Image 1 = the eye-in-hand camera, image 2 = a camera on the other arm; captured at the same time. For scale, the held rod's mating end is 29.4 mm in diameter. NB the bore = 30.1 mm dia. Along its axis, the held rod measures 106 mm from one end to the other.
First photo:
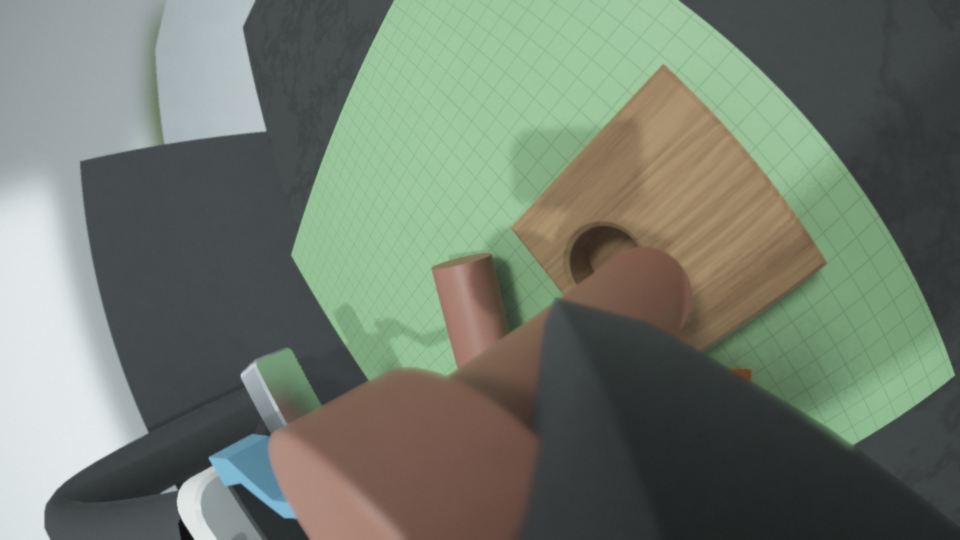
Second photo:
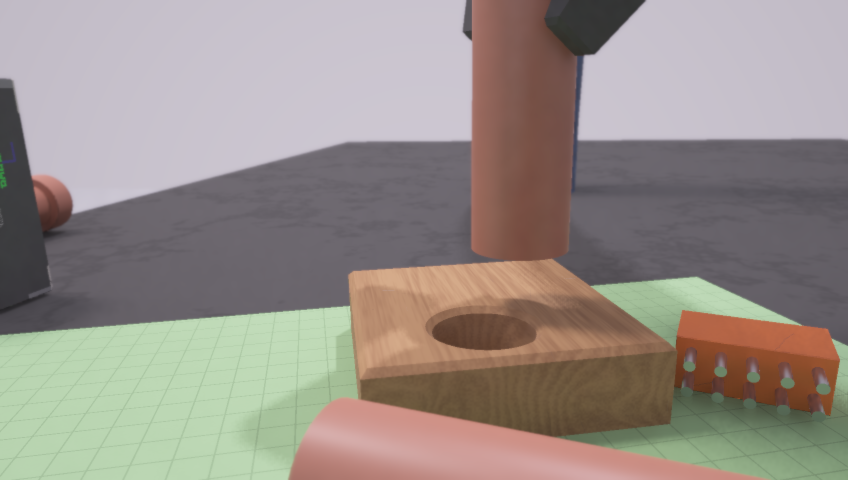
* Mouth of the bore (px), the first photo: (604, 267)
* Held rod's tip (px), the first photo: (645, 293)
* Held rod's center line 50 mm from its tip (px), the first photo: (581, 370)
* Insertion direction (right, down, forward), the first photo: [0.60, -0.26, 0.75]
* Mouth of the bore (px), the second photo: (483, 325)
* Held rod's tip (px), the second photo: (519, 247)
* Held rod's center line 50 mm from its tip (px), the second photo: (523, 78)
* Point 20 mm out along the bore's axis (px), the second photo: (484, 258)
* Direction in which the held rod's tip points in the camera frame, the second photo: [0.02, 0.97, 0.25]
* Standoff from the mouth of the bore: 18.6 mm
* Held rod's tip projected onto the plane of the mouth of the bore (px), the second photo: (518, 305)
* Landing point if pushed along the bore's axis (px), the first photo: (658, 277)
